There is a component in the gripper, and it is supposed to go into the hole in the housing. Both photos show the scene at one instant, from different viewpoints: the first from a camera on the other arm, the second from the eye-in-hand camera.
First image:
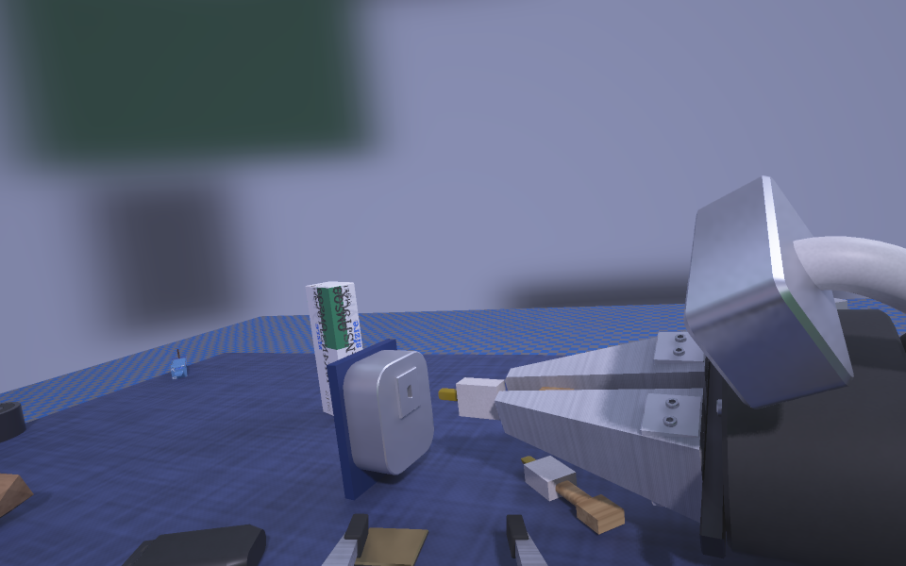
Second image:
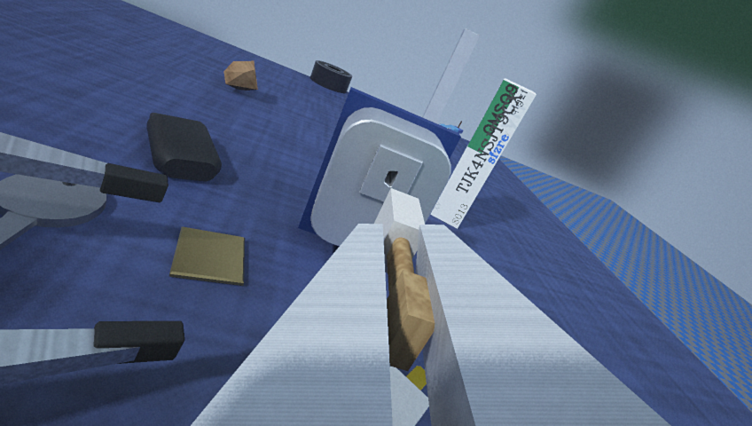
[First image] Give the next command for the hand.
It's lined up and straight, so guide it straight in.
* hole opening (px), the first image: [409, 392]
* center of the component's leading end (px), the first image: [439, 394]
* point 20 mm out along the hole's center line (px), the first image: [447, 395]
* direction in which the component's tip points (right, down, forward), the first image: [-0.87, 0.03, 0.49]
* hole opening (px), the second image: [390, 178]
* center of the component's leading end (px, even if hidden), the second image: [392, 197]
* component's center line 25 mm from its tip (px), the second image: [396, 238]
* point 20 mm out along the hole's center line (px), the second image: [393, 202]
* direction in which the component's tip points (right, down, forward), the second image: [-0.01, -0.46, 0.89]
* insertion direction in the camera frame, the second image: [0.00, -0.46, 0.89]
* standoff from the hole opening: 16 mm
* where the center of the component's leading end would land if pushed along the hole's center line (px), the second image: [390, 178]
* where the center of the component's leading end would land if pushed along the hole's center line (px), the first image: [409, 392]
